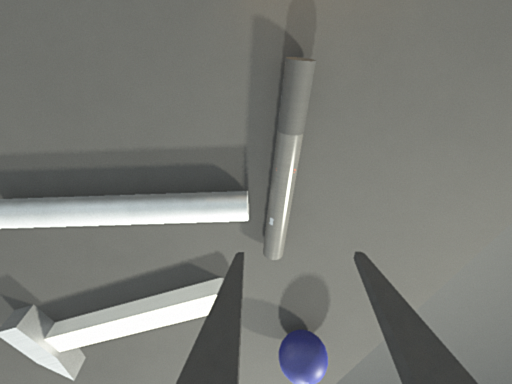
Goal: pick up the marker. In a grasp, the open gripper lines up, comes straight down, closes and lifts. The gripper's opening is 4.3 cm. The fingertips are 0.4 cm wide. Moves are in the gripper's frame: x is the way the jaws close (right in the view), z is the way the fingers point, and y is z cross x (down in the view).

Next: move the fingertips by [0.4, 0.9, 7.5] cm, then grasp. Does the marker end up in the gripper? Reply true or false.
false

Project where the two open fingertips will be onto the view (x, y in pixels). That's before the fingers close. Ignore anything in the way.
[254, 181] and [322, 181]

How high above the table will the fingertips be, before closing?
1.8 cm

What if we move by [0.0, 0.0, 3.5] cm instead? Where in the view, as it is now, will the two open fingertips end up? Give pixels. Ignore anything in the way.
[246, 205] and [333, 204]

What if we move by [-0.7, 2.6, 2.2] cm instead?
[233, 263] and [318, 263]

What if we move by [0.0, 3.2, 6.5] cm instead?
[248, 221] and [315, 221]
